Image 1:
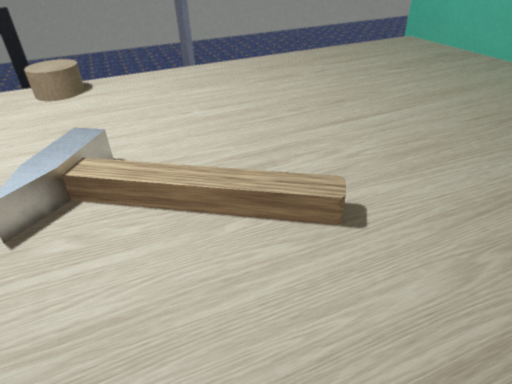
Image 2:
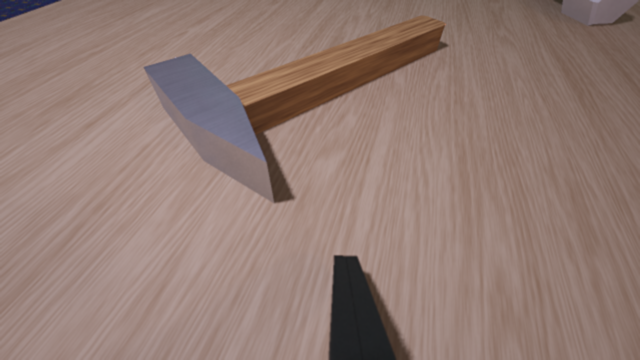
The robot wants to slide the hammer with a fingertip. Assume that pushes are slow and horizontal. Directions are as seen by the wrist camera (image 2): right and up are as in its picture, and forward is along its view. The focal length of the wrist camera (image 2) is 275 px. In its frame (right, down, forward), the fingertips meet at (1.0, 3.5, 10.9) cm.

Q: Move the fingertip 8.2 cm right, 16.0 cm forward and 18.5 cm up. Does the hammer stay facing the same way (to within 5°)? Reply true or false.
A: false
